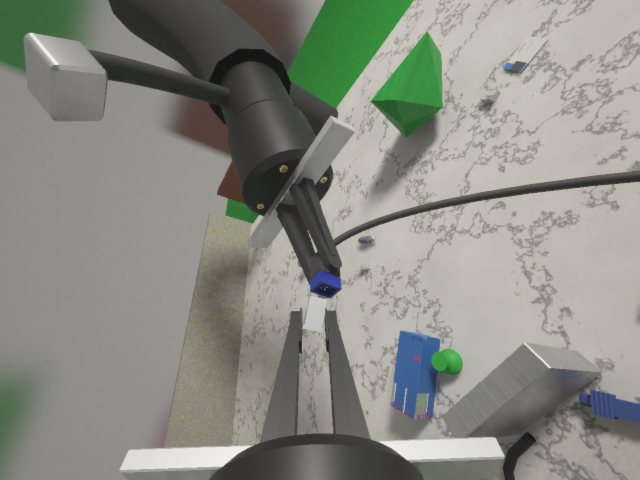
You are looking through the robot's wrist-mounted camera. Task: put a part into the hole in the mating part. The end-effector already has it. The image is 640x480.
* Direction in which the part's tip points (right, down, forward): [0.18, -0.94, 0.30]

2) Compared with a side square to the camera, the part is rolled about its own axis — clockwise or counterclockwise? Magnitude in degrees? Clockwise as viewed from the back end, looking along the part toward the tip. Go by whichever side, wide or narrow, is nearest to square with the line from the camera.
9° clockwise
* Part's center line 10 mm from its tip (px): (314, 317)

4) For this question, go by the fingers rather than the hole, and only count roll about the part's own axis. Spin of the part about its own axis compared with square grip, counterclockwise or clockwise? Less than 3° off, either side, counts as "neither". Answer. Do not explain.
Clockwise
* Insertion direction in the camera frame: [-0.02, -0.72, 0.70]

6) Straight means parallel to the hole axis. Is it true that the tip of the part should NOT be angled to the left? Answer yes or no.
no

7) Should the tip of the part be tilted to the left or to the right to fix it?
The tip should be tilted to the left.

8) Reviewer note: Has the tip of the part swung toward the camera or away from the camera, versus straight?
The tip has swung 26° toward the camera.

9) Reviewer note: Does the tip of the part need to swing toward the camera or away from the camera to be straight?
The tip needs to swing 26° away from the camera.

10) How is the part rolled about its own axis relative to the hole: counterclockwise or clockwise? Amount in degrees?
20° counterclockwise
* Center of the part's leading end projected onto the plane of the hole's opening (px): (317, 289)
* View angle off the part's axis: 84°
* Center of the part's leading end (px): (317, 298)
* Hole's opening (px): (325, 290)
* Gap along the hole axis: 5.8 mm
